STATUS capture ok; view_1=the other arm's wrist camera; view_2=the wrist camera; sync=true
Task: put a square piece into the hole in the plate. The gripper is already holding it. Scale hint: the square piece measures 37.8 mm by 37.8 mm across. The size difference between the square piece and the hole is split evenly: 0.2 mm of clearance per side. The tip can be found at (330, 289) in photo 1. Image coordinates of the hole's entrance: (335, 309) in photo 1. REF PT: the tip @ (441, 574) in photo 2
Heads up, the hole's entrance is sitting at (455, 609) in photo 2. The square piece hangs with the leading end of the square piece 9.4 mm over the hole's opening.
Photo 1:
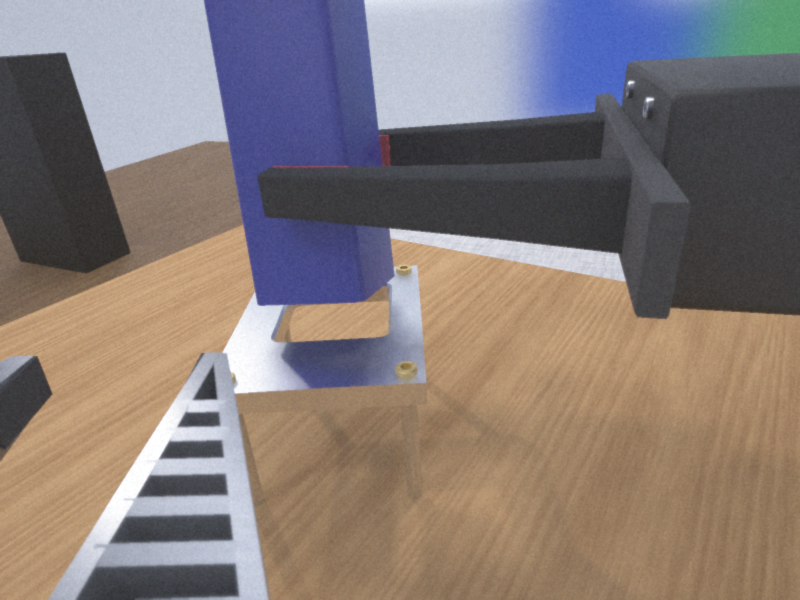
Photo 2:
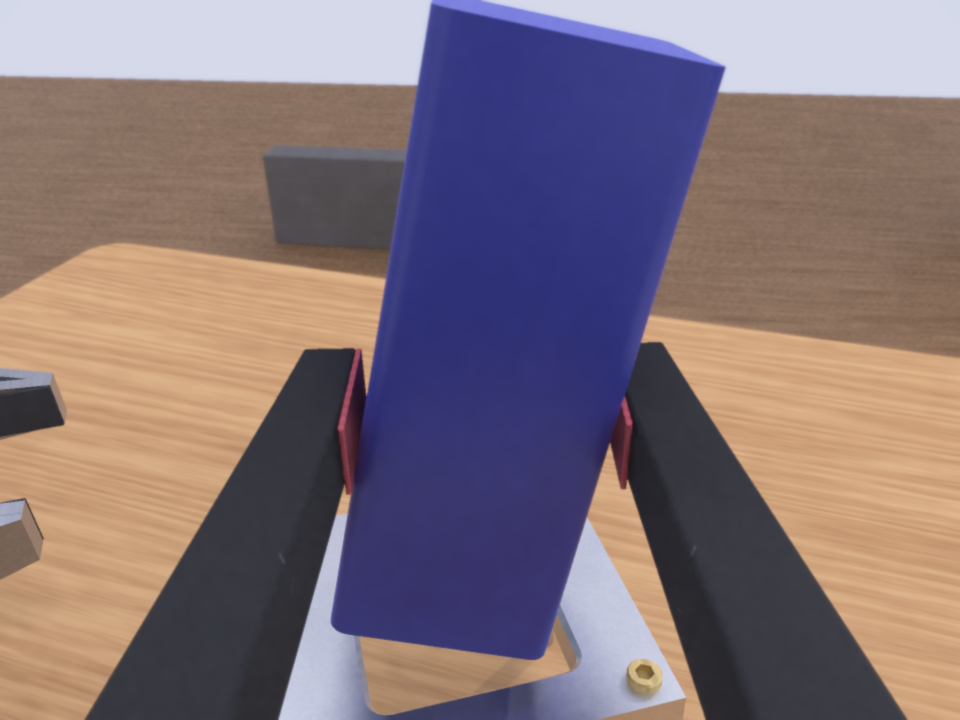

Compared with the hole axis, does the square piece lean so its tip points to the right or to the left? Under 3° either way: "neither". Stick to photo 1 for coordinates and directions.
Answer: neither
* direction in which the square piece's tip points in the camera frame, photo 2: [-0.20, 0.89, 0.42]
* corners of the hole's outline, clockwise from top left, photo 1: (292, 288), (389, 283), (387, 334), (271, 341)

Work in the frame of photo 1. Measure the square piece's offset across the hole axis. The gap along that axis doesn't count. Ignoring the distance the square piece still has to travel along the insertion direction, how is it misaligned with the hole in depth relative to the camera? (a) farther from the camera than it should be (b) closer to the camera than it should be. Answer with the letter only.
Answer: b

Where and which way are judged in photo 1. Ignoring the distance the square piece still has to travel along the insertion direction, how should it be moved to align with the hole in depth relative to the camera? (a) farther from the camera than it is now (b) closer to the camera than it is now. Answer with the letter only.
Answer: a
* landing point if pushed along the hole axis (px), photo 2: (443, 609)
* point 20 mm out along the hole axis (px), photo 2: (451, 532)
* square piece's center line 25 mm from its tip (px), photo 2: (466, 464)
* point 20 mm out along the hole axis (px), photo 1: (328, 258)
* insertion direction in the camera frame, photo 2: [0.02, 0.86, 0.52]

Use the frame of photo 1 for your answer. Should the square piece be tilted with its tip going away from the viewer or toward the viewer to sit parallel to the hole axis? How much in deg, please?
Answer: 14° away

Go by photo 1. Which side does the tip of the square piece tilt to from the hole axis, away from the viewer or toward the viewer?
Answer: toward
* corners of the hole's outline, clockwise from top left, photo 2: (345, 560), (520, 526), (581, 665), (372, 714)

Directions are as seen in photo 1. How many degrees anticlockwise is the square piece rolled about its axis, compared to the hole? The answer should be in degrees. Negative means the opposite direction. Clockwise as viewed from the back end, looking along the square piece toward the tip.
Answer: -14
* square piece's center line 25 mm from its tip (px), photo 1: (319, 217)
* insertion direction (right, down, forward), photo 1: [0.06, 0.89, 0.46]
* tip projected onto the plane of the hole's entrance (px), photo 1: (333, 312)

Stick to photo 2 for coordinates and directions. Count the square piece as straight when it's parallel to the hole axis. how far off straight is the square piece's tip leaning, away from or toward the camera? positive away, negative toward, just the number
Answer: -5°

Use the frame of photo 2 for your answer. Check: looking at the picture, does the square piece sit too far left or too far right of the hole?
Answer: Too far left
